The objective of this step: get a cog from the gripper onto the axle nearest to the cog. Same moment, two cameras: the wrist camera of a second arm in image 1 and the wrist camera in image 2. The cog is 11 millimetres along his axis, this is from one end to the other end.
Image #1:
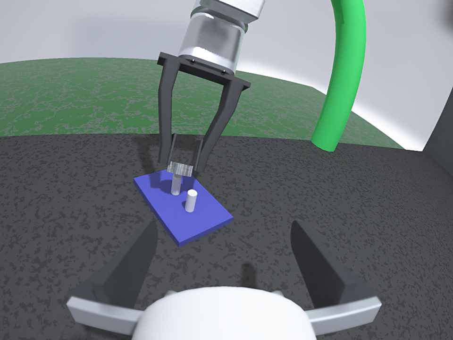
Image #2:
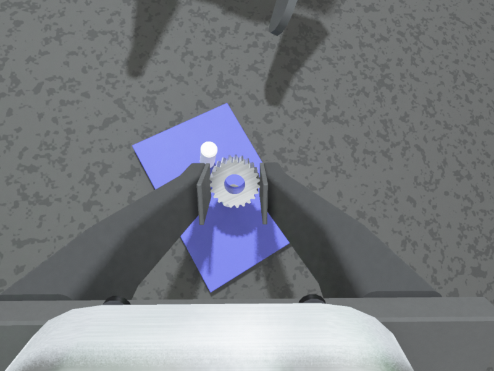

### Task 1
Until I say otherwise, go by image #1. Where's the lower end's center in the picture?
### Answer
[178, 173]
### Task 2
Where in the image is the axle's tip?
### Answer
[177, 175]
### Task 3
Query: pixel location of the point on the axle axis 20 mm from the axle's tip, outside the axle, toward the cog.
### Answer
[179, 160]
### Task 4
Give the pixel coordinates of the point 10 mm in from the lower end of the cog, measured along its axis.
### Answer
[180, 164]
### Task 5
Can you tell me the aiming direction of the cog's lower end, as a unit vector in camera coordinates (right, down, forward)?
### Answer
[-0.22, 0.97, -0.02]
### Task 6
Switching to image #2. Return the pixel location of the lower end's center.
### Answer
[235, 177]
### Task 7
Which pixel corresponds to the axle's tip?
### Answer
[233, 192]
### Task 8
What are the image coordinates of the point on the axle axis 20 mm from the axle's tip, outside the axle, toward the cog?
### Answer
[238, 184]
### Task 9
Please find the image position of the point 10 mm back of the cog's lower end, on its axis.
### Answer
[234, 183]
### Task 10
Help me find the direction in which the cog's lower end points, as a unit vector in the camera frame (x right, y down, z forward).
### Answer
[0.00, -0.34, 0.94]
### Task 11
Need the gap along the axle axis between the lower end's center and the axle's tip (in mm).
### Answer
7 mm
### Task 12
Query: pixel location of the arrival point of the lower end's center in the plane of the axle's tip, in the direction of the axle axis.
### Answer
[233, 180]
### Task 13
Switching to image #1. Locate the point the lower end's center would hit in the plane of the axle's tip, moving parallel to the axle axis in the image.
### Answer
[177, 179]
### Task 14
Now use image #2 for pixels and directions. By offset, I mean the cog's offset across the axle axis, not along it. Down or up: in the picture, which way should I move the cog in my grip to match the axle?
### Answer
down
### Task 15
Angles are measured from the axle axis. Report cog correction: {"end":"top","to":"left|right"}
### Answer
{"end":"top","to":"right"}
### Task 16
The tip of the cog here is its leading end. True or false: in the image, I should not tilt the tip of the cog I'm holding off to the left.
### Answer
False
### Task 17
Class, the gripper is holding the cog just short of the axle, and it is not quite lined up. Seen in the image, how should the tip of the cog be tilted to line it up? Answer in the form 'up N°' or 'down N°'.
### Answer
down 33°
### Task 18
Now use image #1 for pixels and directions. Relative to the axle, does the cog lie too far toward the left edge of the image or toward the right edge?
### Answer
It lies too far toward the right edge.
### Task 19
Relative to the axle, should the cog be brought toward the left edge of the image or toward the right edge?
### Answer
It should be brought toward the left edge.
